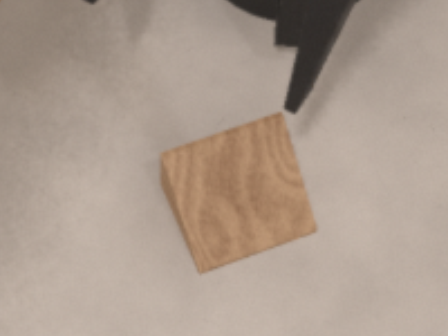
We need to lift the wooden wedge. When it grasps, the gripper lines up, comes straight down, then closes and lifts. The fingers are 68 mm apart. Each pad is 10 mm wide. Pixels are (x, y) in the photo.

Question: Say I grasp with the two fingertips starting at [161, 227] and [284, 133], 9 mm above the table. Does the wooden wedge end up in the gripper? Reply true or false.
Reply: true
